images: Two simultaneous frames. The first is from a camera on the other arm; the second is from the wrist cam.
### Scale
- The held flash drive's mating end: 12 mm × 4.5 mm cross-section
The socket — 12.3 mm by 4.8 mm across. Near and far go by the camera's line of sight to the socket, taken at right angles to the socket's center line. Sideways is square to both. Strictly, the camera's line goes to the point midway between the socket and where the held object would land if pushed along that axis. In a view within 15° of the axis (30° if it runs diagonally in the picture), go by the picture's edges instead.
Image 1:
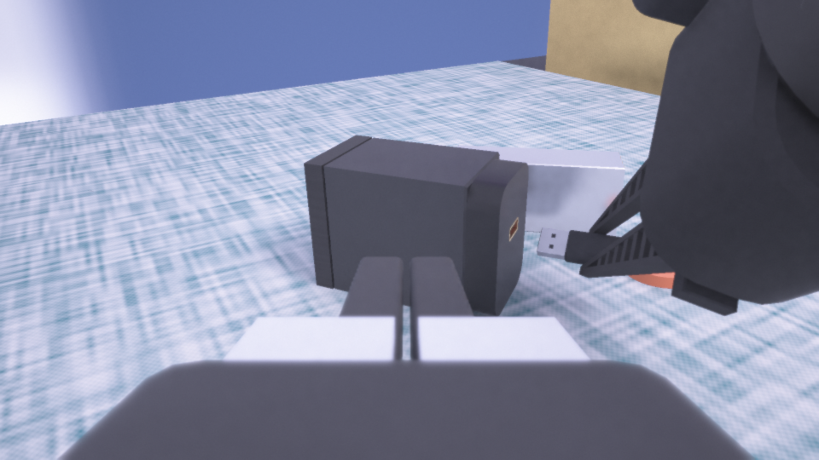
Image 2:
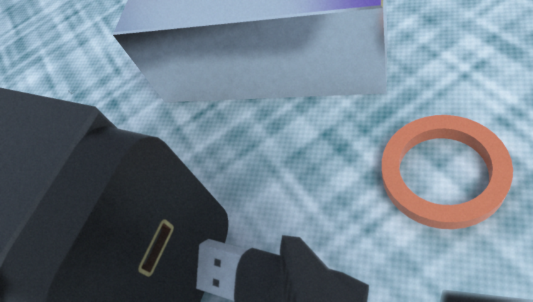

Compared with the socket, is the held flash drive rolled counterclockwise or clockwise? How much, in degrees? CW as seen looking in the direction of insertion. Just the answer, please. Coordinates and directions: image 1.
38° counterclockwise
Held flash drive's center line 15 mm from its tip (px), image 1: (574, 246)

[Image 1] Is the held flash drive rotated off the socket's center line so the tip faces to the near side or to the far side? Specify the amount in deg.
2° to the near side

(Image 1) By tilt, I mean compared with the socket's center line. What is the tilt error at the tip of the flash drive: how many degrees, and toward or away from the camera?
2° toward the camera

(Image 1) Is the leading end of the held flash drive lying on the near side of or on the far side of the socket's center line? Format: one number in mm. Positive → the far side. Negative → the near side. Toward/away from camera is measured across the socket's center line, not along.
2
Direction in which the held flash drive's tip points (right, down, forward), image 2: [-0.91, -0.16, 0.39]
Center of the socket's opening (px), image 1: (513, 229)
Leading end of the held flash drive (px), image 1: (539, 241)
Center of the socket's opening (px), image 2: (156, 247)
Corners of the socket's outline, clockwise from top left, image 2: (163, 222), (171, 228), (150, 273), (140, 268)
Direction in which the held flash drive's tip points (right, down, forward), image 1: [-0.92, -0.14, 0.36]
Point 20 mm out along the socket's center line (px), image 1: (559, 236)
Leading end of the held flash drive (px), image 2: (201, 263)
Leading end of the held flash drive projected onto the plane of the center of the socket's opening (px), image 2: (165, 250)

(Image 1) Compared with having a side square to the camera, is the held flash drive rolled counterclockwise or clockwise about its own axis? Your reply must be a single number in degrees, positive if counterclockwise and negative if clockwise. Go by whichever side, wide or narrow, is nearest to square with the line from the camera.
-25
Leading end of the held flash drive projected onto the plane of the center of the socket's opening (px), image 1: (513, 236)
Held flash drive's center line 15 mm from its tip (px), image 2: (254, 279)
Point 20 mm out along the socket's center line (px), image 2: (223, 271)
